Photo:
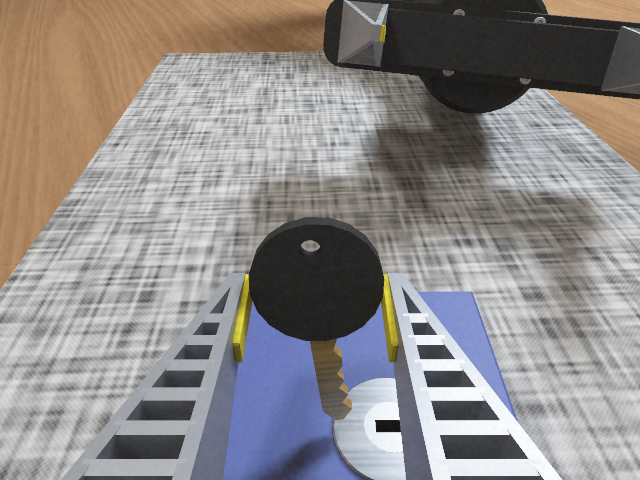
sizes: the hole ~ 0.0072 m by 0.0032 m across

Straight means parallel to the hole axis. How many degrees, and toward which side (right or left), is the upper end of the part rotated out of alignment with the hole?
9.8° to the left
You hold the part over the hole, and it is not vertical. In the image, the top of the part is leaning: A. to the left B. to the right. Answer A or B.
A
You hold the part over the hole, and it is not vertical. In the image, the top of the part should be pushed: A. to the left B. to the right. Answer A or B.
B
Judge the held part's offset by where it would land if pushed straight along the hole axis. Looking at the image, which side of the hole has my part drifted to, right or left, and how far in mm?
Left, 12.0 mm
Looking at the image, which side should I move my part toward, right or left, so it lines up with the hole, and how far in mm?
Right, 12.0 mm
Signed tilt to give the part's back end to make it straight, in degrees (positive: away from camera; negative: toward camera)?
-11.3°
